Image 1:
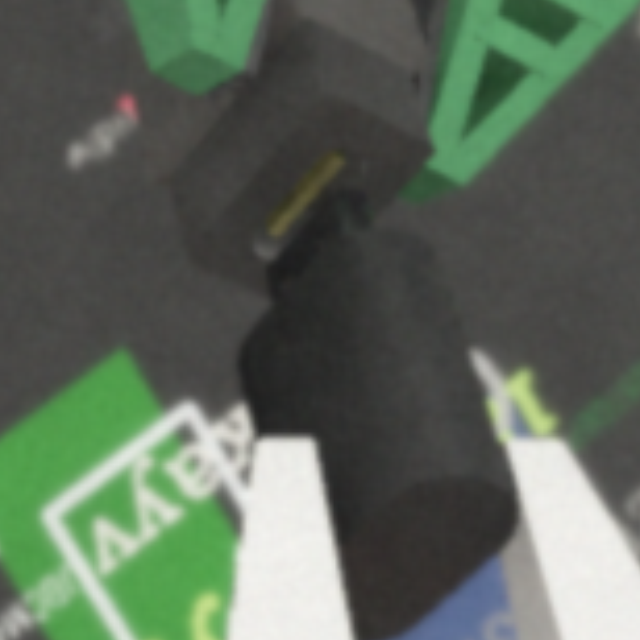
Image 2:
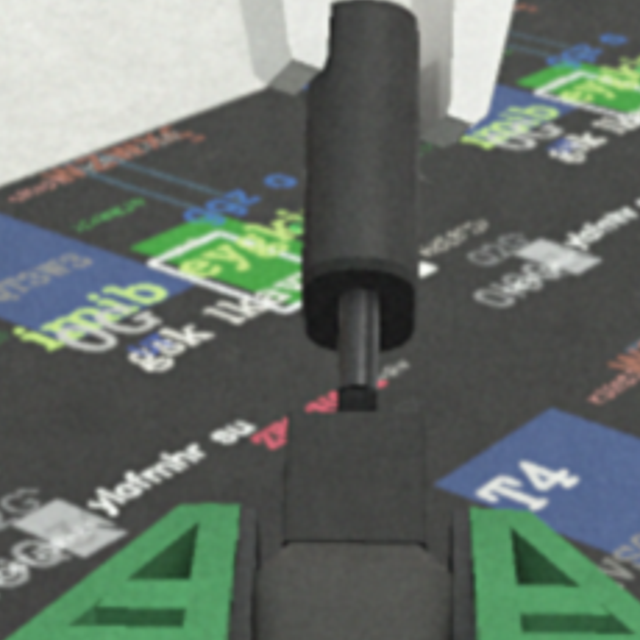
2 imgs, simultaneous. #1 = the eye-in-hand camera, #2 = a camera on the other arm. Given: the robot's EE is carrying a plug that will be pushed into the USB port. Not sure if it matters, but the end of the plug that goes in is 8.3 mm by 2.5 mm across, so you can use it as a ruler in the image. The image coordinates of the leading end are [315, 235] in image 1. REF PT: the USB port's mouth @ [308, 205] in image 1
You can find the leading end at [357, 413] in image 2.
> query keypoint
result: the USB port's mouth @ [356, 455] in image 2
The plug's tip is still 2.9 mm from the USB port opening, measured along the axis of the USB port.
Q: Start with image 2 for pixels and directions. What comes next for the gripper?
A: It's lined up and straight, so push it straight in.

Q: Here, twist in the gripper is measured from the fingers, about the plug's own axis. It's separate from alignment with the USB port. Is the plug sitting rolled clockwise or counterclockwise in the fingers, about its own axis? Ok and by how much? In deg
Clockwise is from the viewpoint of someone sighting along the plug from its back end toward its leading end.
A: Clockwise, 31°
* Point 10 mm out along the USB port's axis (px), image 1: [337, 312]
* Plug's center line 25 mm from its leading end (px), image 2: [364, 74]
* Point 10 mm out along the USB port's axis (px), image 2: [359, 310]
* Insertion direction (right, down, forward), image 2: [-0.01, 0.86, -0.50]
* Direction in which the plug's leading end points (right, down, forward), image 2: [-0.01, 0.86, -0.50]
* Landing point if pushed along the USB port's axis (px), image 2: [356, 456]
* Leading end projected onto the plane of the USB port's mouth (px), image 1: [307, 206]
